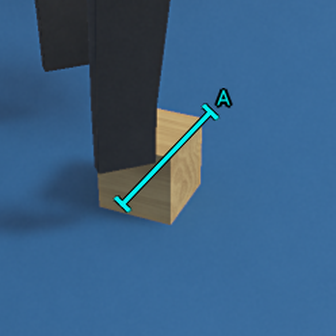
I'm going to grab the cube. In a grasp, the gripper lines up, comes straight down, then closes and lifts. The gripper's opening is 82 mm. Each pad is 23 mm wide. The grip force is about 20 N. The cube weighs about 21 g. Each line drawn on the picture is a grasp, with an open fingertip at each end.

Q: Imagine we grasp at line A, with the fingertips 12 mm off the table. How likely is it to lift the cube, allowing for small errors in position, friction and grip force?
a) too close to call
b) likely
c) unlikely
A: b
